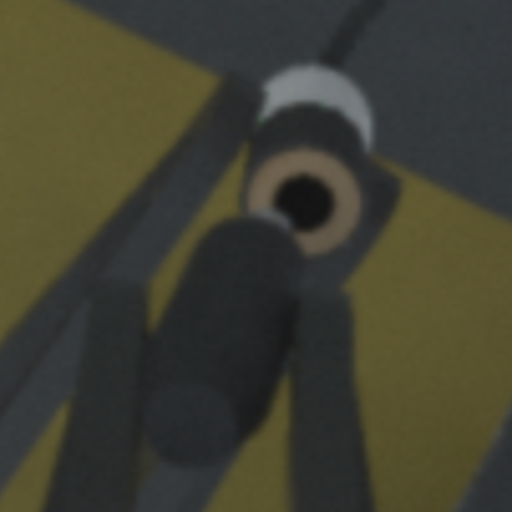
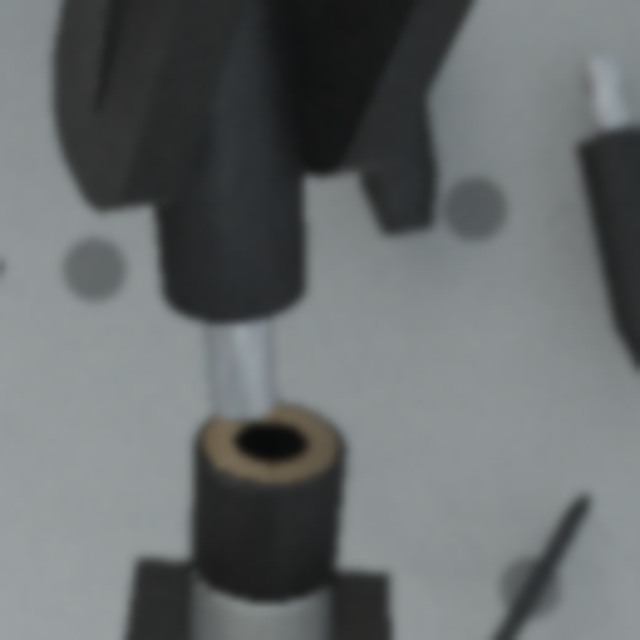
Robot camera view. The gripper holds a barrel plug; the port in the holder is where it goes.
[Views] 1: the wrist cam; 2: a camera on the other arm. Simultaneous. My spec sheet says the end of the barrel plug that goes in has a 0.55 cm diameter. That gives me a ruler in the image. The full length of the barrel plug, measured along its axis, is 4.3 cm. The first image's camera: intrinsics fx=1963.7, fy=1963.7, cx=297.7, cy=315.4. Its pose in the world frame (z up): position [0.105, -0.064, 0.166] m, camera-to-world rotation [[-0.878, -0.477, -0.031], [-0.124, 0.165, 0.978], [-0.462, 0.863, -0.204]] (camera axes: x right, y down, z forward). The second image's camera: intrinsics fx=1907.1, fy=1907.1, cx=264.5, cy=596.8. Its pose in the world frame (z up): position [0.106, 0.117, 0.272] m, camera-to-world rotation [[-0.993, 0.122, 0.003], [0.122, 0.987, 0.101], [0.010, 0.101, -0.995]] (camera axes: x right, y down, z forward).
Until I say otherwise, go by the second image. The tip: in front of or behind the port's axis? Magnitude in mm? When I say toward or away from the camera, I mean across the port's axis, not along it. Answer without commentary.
in front, 2.8 mm
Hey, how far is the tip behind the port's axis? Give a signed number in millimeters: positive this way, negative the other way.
-2.8
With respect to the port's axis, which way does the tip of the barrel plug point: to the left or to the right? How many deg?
right, 6°
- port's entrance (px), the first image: (303, 203)
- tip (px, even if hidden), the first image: (265, 232)
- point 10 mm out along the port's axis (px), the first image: (300, 242)
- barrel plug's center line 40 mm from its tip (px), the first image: (196, 406)
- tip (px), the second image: (243, 408)
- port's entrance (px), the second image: (270, 442)
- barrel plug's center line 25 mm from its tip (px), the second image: (222, 111)
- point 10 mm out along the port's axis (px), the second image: (277, 336)
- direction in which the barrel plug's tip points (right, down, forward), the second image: [0.05, 0.77, 0.64]
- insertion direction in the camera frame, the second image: [-0.05, 0.77, 0.64]
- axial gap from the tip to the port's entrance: 5.1 mm
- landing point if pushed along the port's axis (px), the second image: (240, 460)
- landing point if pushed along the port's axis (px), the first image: (267, 213)
